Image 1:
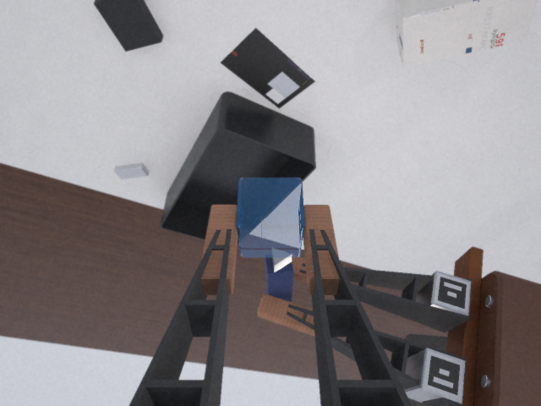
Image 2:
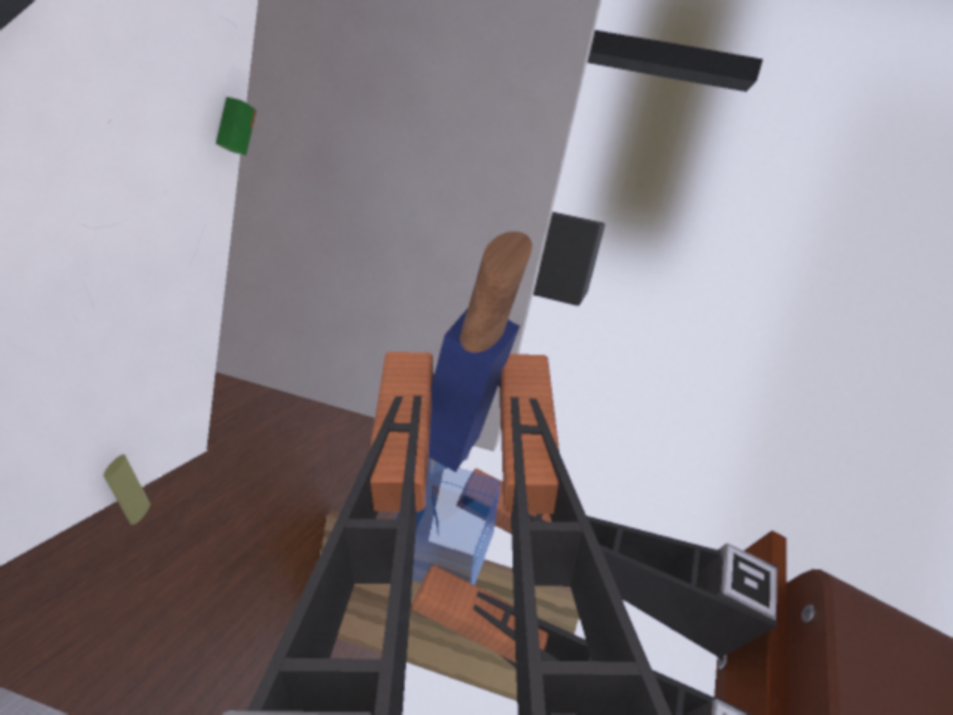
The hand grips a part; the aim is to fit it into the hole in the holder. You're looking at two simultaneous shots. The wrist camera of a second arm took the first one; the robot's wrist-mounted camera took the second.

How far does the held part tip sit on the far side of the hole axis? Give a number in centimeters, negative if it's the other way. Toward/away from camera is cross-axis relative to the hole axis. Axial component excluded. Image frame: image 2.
-0.3
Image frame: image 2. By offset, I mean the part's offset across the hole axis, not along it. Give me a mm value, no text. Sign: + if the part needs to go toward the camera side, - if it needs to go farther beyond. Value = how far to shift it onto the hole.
-3
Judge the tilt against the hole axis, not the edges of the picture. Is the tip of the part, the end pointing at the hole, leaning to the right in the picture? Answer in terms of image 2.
No
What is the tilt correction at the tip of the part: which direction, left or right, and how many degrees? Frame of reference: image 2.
Right, 9°
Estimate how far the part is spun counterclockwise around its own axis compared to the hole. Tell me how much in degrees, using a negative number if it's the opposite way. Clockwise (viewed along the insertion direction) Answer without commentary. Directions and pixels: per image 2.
-8
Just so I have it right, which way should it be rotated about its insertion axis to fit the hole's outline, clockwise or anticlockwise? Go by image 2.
Anticlockwise
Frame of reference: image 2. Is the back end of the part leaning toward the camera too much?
Yes
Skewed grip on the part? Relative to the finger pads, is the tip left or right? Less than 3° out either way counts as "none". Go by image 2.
left
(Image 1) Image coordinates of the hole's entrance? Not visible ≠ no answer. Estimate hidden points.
(270, 233)
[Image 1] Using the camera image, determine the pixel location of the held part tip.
(279, 255)
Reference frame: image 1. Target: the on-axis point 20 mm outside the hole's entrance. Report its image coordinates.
(270, 254)
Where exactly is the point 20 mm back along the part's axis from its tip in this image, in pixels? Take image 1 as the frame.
(278, 279)
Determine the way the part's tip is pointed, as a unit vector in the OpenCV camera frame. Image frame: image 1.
[-0.01, -0.68, -0.73]
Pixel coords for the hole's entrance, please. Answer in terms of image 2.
(449, 502)
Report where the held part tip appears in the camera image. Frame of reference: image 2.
(443, 458)
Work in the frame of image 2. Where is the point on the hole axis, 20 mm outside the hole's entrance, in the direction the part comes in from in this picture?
(451, 452)
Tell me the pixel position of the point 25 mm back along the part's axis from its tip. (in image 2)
(464, 388)
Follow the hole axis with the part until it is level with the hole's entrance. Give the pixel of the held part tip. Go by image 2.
(441, 513)
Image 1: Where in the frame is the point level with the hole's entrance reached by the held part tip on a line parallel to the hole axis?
(280, 231)
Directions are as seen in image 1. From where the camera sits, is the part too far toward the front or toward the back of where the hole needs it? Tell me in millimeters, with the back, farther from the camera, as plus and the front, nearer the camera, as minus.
+1 mm
